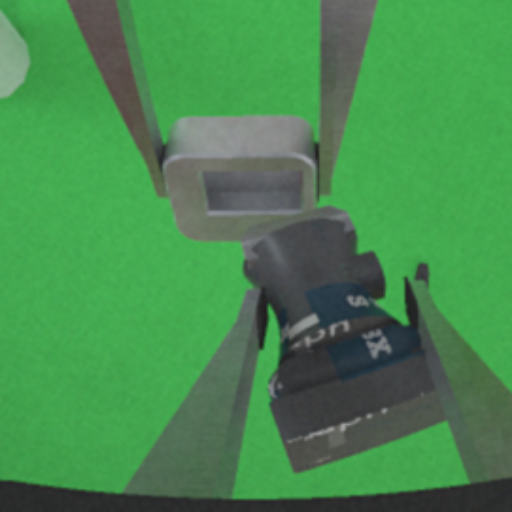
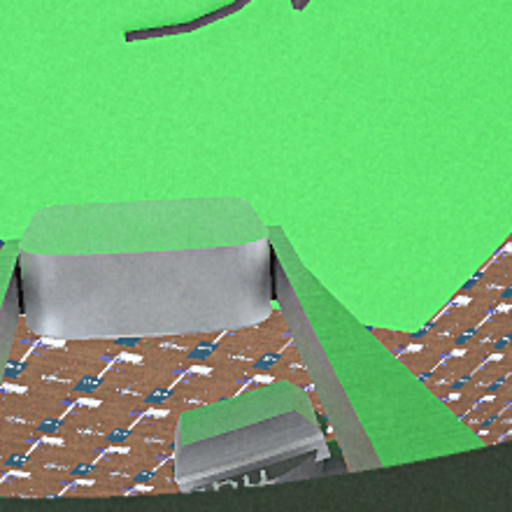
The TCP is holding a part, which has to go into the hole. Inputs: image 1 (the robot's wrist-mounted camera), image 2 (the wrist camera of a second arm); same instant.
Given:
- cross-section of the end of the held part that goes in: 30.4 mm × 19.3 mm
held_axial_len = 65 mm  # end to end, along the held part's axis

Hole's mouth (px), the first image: (252, 193)
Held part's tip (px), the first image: (291, 231)
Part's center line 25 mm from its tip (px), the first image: (319, 300)
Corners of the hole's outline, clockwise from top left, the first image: (201, 173), (299, 172), (301, 212), (209, 213)
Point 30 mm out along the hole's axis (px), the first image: (250, 270)
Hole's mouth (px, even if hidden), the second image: (166, 305)
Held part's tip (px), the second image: (235, 412)
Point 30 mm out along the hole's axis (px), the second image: (175, 428)
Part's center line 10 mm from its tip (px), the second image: (250, 449)
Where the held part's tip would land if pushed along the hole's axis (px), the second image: (230, 315)
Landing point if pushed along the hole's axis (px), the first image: (290, 175)
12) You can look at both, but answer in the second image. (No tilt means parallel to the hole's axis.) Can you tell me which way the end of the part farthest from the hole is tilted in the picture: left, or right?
Right
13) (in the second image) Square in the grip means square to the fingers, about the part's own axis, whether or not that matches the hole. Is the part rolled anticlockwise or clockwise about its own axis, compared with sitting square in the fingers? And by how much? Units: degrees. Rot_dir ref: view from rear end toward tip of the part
0 degrees
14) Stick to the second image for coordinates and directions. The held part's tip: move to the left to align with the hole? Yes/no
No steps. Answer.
Yes
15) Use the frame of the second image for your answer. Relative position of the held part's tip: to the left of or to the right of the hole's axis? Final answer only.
Right
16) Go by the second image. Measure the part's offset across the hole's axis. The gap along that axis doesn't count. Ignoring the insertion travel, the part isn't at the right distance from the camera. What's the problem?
It's too close to the camera.
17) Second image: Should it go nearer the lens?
No
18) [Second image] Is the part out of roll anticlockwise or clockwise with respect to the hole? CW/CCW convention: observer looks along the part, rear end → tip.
Anticlockwise
